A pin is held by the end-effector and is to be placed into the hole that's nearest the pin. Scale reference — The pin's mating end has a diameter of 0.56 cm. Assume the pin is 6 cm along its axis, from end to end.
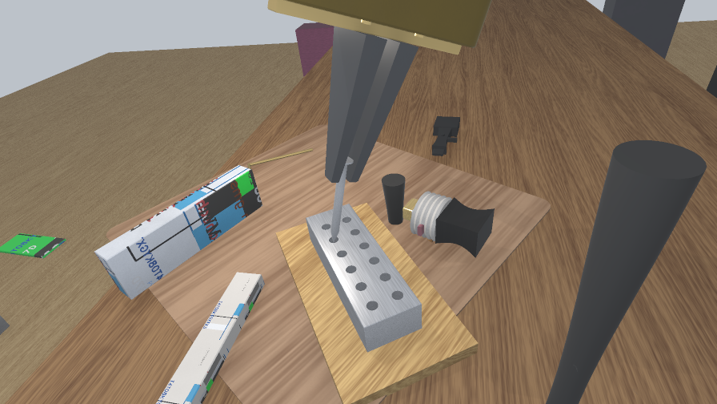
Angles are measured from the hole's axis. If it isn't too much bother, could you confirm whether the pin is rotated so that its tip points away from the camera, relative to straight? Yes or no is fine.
No
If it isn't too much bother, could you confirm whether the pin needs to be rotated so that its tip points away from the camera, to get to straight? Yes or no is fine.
Yes
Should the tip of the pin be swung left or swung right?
It should be swung right.
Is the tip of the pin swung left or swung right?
It's swung left.
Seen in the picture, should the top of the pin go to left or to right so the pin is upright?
left
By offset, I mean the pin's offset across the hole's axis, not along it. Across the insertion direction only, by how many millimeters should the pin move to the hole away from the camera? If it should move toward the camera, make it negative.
+2.5 mm
